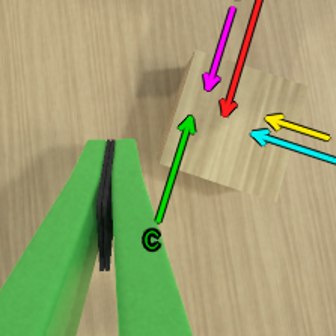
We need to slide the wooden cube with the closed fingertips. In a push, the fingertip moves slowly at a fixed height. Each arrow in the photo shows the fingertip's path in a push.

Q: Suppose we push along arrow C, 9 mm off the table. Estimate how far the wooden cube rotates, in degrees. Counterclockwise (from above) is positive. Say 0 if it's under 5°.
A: -36
